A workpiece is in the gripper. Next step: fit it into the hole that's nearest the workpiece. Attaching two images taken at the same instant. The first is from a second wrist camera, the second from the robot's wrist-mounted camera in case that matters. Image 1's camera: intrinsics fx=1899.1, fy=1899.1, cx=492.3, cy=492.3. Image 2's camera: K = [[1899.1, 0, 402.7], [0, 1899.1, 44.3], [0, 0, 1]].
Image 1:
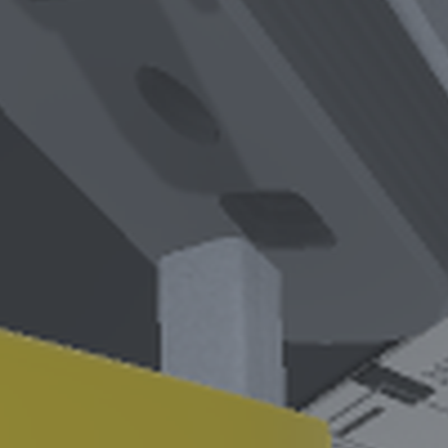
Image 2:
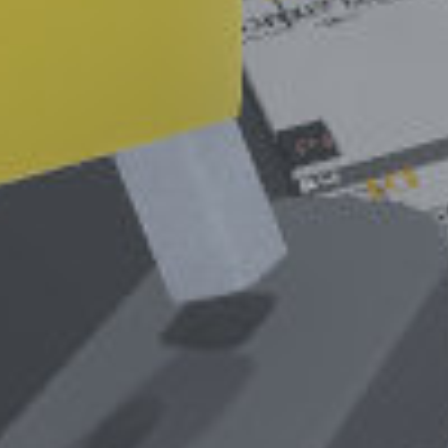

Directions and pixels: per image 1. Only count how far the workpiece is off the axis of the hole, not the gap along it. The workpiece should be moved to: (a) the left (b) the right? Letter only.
b
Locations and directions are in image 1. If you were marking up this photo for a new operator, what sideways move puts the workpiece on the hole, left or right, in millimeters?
Right, 4 mm
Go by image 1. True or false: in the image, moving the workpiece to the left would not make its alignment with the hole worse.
False
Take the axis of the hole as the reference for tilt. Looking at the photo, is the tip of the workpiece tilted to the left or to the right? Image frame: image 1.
To the left.
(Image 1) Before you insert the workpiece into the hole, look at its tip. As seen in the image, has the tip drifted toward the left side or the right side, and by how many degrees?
The left side, 14.9 degrees
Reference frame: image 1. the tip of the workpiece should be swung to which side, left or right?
right
